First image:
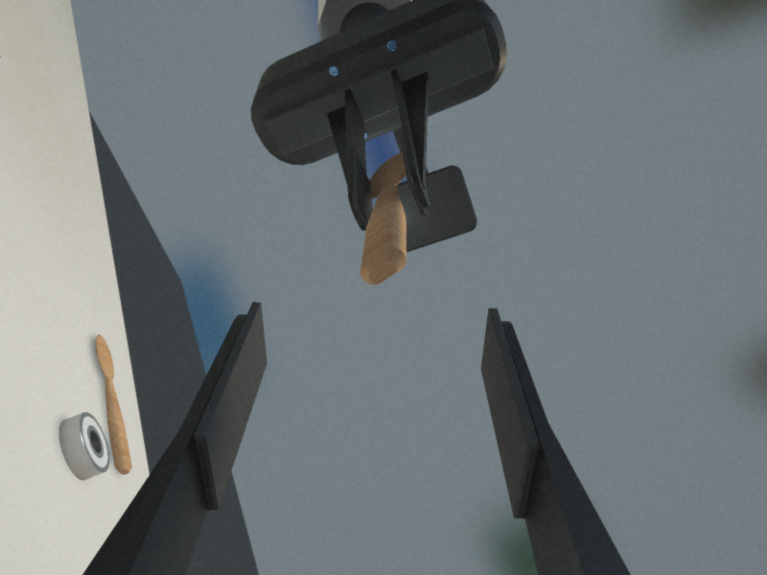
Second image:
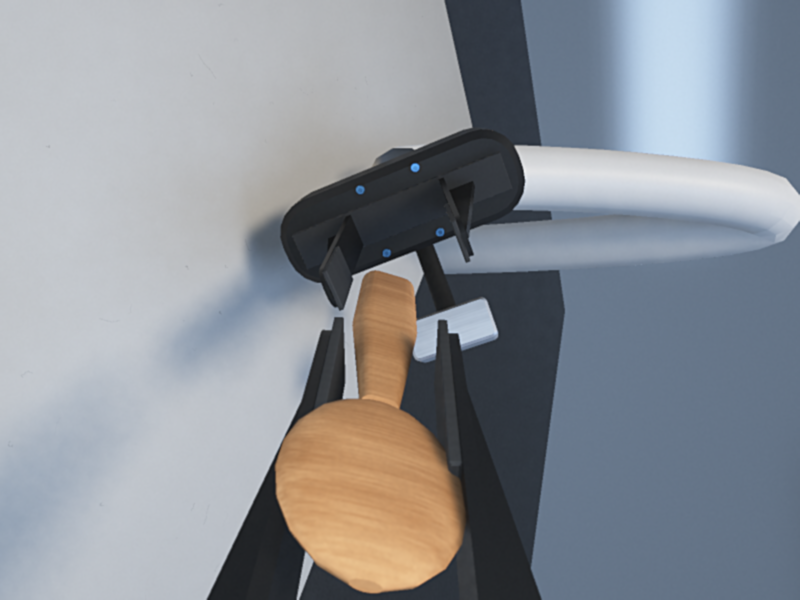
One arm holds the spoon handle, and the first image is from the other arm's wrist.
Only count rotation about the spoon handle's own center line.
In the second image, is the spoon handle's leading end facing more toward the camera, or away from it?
away
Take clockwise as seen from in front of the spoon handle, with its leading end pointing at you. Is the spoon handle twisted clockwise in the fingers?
no
